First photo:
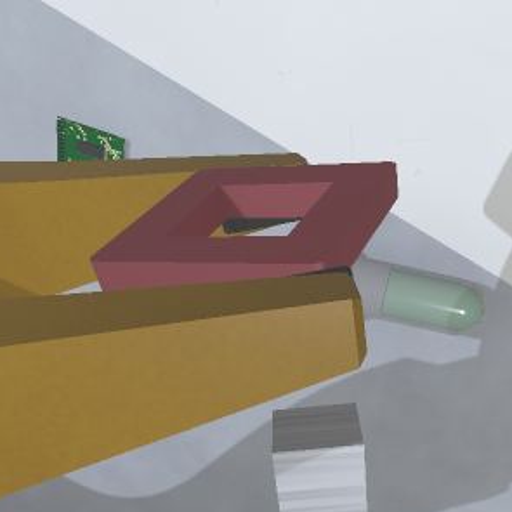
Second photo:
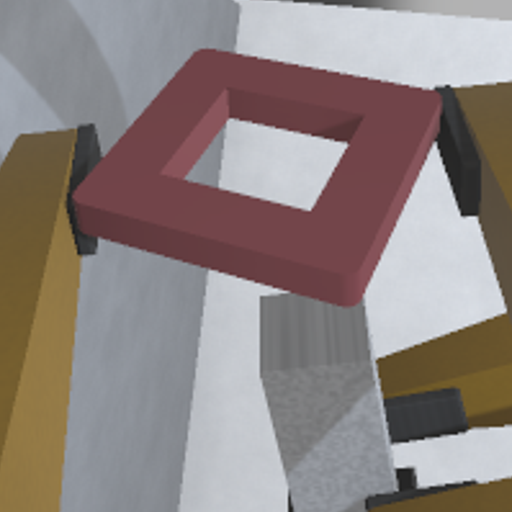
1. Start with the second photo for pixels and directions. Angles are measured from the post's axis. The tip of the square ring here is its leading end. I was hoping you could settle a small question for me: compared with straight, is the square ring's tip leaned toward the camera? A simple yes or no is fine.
No

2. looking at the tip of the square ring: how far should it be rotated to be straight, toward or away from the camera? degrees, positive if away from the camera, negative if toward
-5°

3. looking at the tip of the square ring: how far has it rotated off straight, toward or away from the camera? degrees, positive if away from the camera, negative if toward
+5°

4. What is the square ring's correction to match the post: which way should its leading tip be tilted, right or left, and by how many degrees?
Right, 7 degrees

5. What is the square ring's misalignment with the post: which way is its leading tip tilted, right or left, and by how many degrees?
Left, 7 degrees

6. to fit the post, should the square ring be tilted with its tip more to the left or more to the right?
right

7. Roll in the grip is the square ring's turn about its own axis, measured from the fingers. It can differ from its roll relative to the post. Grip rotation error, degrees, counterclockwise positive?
-27°

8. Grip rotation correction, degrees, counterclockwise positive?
+27°

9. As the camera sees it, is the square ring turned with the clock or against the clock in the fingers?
with

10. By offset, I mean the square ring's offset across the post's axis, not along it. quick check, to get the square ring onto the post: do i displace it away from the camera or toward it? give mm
away from the camera, 5.1 mm

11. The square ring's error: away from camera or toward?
Toward the camera.

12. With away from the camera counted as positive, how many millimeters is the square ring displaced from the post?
-5.1 mm

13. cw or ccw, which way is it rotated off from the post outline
cw

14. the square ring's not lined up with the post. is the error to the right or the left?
to the left

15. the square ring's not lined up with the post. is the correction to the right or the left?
to the right
